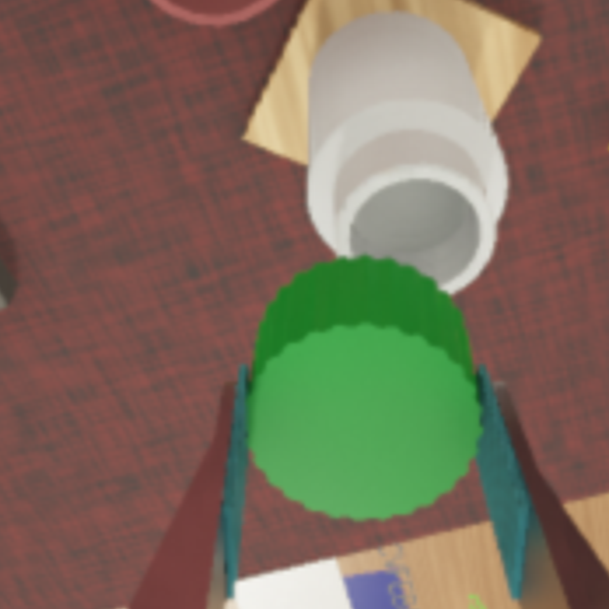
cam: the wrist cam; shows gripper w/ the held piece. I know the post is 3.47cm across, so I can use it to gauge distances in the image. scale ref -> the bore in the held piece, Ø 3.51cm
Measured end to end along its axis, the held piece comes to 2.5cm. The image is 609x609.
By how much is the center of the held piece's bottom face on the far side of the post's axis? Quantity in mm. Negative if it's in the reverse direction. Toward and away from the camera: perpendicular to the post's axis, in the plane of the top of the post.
5.8
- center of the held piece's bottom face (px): (362, 348)
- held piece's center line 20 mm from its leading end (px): (362, 410)
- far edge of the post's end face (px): (422, 300)
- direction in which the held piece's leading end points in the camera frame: [0.05, -0.41, 0.91]
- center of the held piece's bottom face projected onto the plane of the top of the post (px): (356, 267)
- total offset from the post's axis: 14.7 mm
